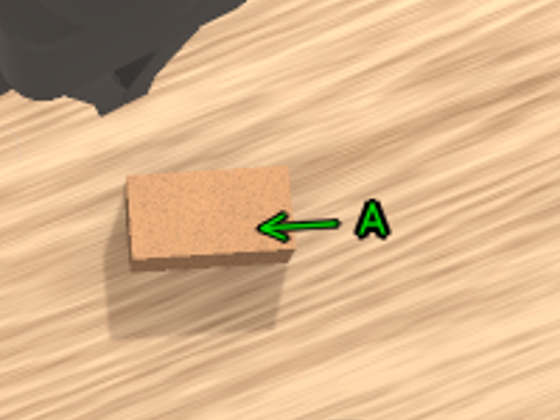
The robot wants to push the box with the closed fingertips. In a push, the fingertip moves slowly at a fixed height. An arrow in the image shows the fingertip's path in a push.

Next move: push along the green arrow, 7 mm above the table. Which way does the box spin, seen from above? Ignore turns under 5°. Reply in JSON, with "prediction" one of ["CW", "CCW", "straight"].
{"prediction": "straight"}
